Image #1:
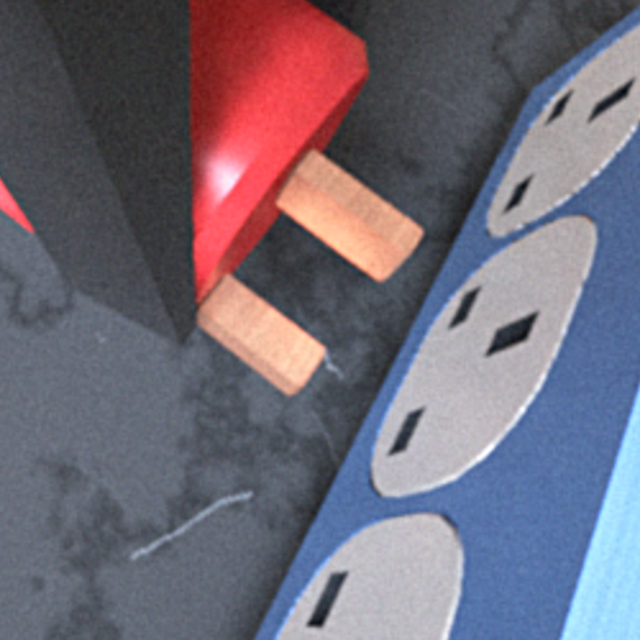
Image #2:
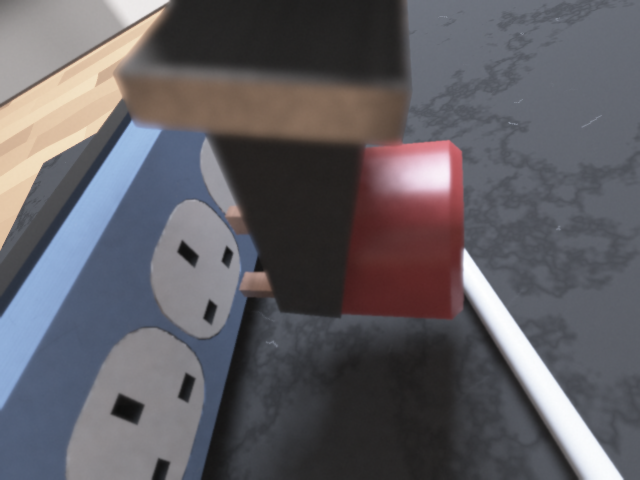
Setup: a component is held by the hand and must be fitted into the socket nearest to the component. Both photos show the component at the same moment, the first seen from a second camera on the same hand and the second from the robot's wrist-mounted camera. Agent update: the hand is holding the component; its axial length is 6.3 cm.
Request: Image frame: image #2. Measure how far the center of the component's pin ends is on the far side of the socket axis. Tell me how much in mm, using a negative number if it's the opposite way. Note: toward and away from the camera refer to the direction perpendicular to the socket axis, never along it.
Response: -1.0
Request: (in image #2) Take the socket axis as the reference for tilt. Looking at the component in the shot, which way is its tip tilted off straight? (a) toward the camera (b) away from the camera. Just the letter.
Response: a
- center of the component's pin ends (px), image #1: x=379, y=283
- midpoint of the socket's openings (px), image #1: x=476, y=349
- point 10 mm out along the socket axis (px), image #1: x=416, y=303
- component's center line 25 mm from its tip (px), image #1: x=219, y=163
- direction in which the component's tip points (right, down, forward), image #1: [0.79, 0.59, -0.14]
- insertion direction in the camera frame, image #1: [0.79, 0.61, 0.02]
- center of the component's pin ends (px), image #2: x=242, y=236
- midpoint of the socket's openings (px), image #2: x=202, y=267
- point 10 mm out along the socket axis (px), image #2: x=228, y=263
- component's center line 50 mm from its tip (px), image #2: x=409, y=234
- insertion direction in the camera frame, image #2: [-0.91, 0.16, 0.37]
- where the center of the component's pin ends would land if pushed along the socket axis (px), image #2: x=196, y=245
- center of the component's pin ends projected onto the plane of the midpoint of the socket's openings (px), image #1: x=489, y=367
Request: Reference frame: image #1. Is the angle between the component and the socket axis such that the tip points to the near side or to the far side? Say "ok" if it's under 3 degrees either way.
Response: near side
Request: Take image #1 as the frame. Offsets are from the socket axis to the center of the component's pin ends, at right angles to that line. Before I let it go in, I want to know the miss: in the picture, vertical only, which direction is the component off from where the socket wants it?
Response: Down
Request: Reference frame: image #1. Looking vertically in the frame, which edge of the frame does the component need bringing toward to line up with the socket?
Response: The top edge
